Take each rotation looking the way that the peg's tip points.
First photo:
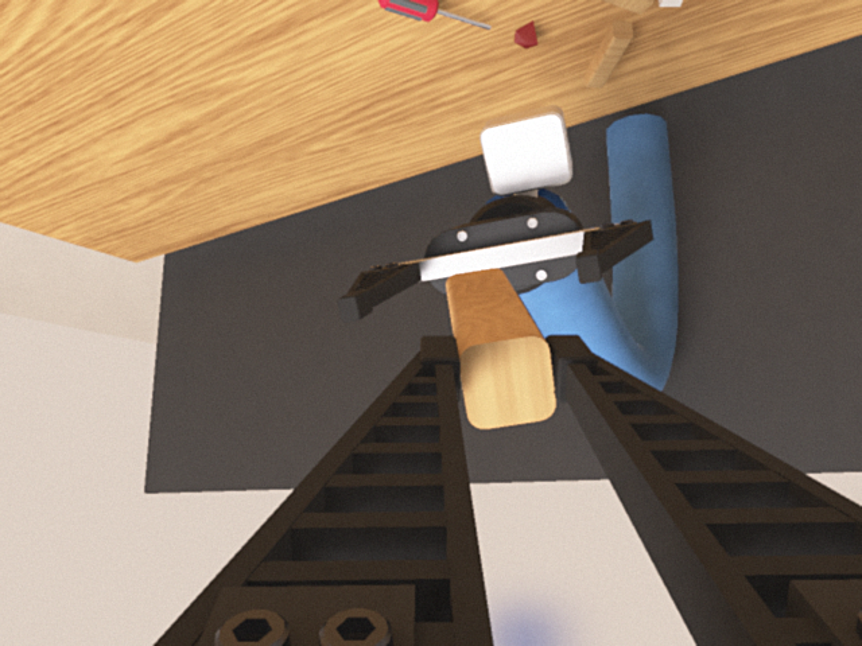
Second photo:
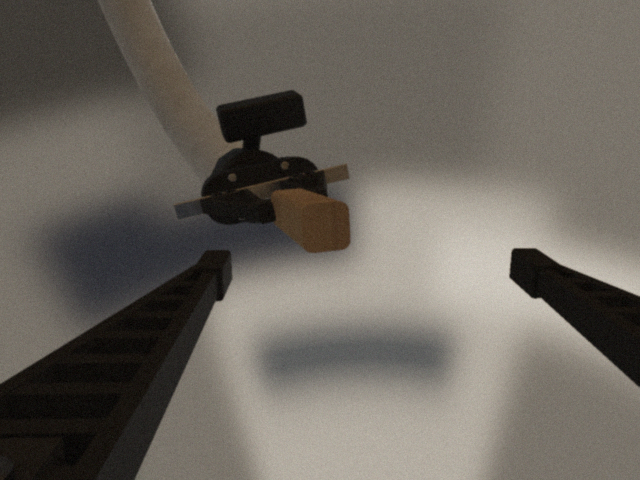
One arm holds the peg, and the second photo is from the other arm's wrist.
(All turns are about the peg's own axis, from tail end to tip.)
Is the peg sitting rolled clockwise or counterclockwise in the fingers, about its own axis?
Counterclockwise
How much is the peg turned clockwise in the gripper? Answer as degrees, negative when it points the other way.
-9
